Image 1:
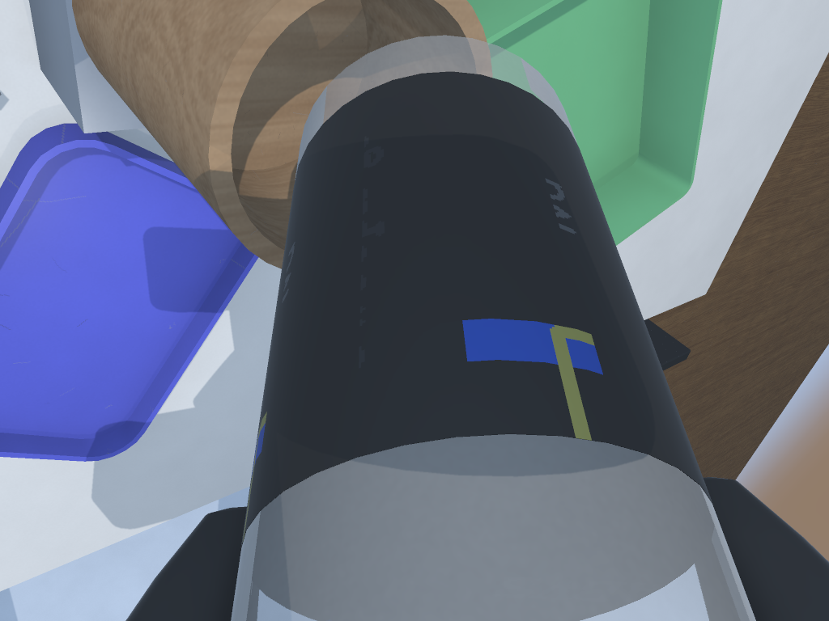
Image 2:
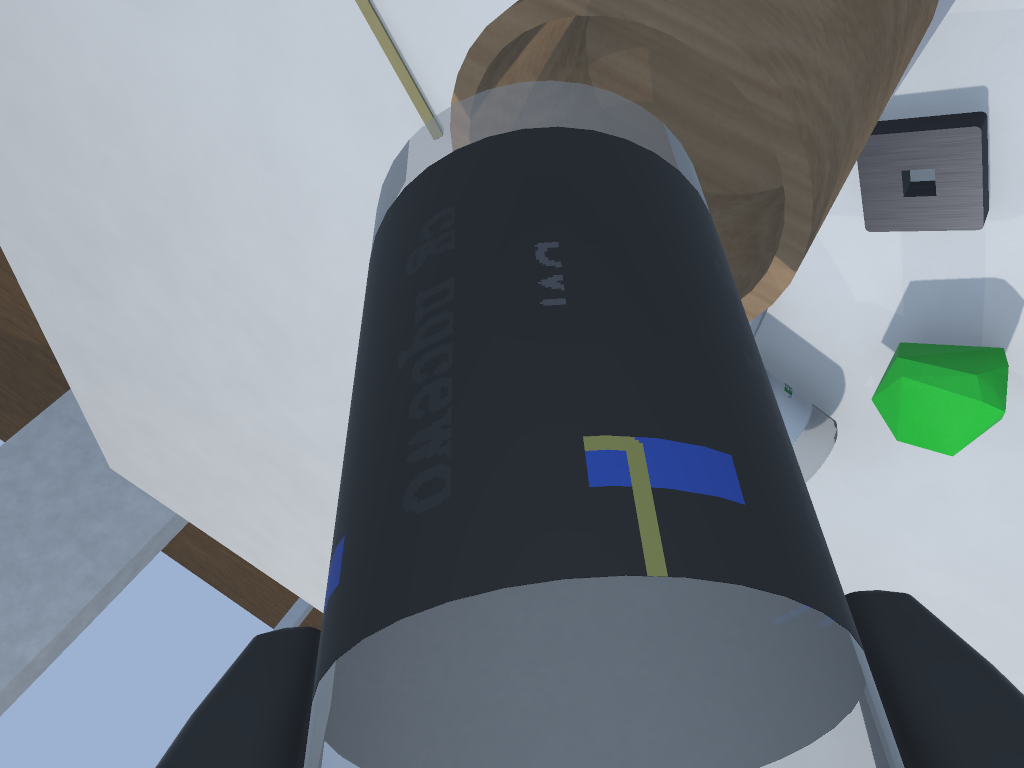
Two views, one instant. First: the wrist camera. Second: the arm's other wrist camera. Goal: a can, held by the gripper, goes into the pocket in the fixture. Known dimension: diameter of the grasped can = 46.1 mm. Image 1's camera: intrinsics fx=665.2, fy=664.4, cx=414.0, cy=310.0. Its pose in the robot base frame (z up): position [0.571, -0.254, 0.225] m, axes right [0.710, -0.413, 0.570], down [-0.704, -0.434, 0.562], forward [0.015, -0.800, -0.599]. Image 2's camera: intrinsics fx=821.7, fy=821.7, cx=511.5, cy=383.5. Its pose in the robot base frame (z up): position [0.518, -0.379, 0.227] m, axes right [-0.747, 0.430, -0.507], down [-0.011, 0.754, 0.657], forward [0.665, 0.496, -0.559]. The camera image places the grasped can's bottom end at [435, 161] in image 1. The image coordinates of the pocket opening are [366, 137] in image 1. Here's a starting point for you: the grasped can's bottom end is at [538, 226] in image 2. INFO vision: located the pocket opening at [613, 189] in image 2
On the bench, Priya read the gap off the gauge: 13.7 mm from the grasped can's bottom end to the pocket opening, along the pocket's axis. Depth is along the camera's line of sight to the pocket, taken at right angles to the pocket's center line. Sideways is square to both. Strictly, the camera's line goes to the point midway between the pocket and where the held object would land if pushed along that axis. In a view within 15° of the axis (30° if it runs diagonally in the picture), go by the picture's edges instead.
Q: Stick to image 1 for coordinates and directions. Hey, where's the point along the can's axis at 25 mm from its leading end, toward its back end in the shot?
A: [445, 258]

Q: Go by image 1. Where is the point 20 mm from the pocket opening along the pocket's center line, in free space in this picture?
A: [430, 187]

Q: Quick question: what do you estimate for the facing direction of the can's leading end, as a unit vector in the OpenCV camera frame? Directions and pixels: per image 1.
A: [-0.04, -0.72, 0.69]

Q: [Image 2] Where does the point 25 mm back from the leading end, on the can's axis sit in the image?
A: [550, 347]

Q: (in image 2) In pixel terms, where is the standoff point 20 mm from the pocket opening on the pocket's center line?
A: [550, 265]

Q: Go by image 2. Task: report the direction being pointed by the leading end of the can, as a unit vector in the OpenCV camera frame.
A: [-0.04, -0.72, 0.69]

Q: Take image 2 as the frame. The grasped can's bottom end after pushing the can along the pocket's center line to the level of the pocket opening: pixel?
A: [582, 177]

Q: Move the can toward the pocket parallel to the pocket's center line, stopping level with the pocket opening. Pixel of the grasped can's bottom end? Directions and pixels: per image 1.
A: [391, 130]

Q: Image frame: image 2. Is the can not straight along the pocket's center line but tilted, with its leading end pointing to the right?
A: No

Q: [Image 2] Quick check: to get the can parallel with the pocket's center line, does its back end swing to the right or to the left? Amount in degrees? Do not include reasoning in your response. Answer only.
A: Left, 26 deg

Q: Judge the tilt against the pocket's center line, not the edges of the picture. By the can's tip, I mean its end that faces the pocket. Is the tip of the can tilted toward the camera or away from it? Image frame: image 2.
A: away
